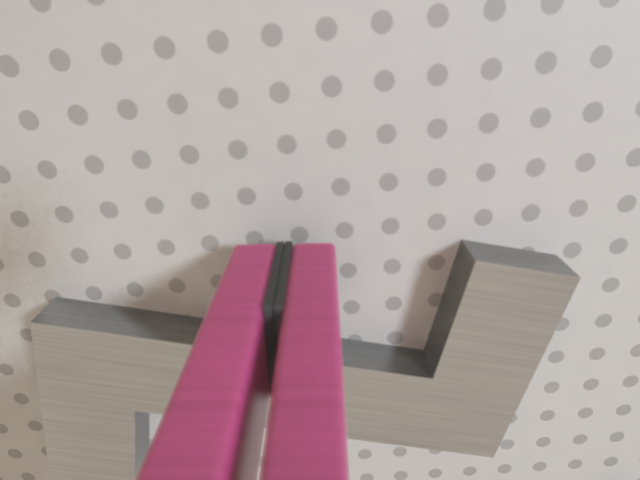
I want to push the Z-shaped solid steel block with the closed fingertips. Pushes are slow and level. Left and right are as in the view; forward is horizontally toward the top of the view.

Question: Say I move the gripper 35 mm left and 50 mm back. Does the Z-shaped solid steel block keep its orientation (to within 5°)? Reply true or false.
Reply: false
